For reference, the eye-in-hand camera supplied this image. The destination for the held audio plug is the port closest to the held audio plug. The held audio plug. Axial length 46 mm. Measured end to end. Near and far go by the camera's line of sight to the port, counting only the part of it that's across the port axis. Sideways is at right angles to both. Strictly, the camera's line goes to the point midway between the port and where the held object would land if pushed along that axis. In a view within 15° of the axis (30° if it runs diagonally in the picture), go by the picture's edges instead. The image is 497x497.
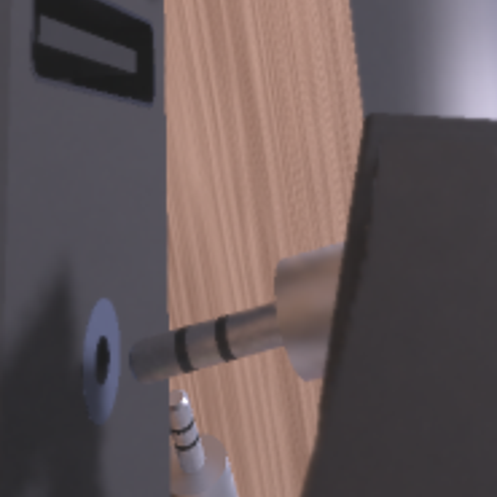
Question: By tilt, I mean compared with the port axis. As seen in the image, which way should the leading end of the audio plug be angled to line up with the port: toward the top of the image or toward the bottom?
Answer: top

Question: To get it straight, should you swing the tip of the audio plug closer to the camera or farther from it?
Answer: closer

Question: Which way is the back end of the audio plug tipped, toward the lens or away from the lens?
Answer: Toward the lens
